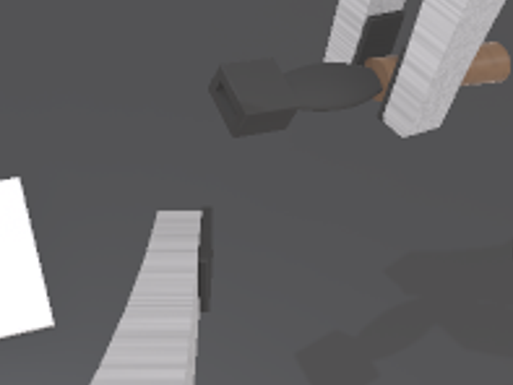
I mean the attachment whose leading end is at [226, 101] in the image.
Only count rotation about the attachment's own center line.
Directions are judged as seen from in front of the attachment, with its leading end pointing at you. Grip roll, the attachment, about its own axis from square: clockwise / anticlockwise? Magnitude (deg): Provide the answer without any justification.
17° clockwise

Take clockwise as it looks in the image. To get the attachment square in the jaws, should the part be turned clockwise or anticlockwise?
Anticlockwise

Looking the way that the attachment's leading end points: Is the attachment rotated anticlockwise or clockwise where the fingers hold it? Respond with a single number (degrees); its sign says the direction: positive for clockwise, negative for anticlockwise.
-17
